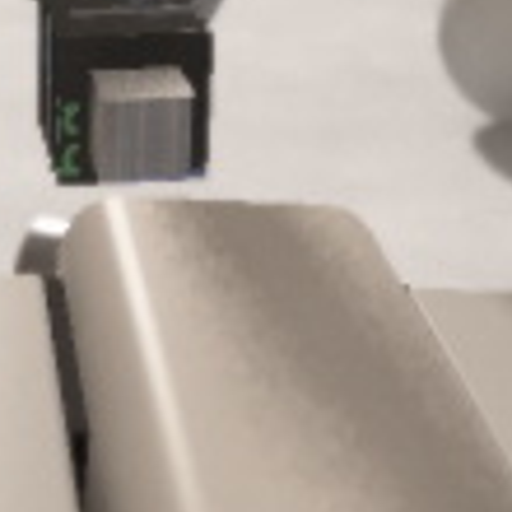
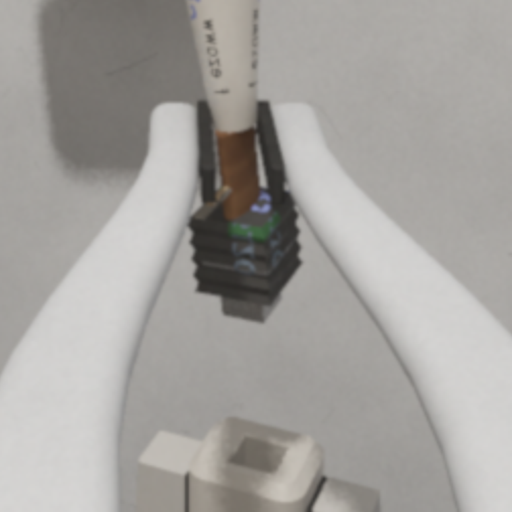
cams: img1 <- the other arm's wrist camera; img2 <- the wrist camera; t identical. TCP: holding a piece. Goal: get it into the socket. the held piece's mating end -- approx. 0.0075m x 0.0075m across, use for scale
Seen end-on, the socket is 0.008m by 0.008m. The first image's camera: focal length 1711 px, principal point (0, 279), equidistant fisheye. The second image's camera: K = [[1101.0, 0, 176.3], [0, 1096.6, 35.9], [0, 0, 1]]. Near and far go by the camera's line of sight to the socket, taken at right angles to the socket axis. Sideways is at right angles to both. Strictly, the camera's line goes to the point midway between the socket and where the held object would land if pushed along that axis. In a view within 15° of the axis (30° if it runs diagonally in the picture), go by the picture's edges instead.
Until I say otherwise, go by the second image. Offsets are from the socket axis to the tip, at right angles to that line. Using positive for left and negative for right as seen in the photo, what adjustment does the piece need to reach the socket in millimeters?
-1.7 mm
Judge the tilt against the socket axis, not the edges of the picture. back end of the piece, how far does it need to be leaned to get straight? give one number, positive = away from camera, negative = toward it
+3°
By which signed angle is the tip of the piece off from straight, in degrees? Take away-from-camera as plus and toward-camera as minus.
+3°
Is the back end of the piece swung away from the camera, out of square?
No
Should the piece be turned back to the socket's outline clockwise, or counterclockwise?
counterclockwise
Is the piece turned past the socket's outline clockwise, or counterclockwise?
clockwise
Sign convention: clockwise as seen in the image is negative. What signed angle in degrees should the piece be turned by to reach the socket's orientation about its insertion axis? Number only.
4
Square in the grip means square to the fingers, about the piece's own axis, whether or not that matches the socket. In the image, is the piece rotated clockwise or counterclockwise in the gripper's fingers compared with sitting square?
clockwise
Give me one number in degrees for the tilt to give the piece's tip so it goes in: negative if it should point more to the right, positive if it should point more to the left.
+6°
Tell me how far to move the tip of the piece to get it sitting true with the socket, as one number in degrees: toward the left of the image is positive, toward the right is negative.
6°
